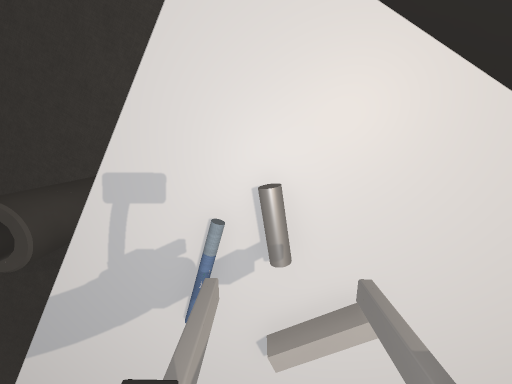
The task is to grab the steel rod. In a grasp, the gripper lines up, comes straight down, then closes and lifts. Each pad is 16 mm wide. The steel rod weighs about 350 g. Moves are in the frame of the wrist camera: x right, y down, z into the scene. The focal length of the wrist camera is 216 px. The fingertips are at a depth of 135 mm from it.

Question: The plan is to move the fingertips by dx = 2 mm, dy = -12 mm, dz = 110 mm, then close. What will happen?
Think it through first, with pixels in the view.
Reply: Open fingertips: [237, 235] and [313, 236]
Their height above the table: 11 mm
Way in: clear.
The fingers overlap it by 14 mm from their tips.
Width at the pads: 26 mm
Once gripped, the pads press on it about 5° from head-on.
Weight: about 350 g
Center of mass: [275, 225], 13 mm horizontally from the middle of where it's gripped
The pads can hold that.
Answer: It's held firmly, and lifts cleanly.
